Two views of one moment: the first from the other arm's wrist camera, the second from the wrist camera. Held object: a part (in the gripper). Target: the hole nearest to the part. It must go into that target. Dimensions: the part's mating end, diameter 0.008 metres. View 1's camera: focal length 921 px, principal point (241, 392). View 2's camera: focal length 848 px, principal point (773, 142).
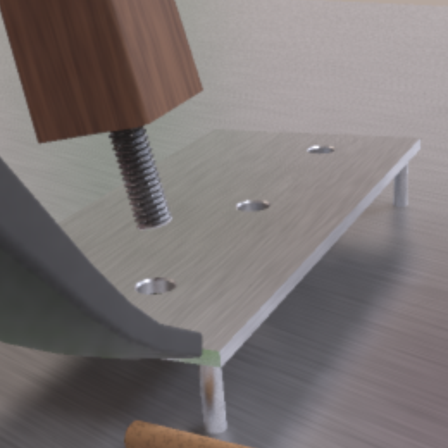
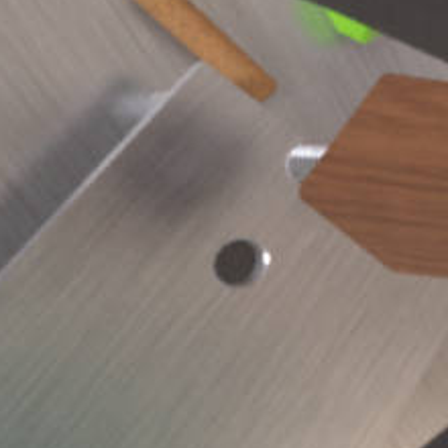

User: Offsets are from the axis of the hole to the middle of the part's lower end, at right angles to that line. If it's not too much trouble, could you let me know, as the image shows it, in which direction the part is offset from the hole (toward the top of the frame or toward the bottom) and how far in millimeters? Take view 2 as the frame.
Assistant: Toward the top of the frame, 20 mm

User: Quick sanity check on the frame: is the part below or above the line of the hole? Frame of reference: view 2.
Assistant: Above

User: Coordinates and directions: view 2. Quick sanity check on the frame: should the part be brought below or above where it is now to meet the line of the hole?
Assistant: Below

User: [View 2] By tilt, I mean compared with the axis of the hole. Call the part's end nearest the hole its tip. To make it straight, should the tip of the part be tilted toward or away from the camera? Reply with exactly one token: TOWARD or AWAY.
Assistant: AWAY

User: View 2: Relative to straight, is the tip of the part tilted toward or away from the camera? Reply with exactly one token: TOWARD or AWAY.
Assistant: TOWARD

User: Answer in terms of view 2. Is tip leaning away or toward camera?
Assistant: toward

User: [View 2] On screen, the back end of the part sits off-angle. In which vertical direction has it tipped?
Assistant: Down
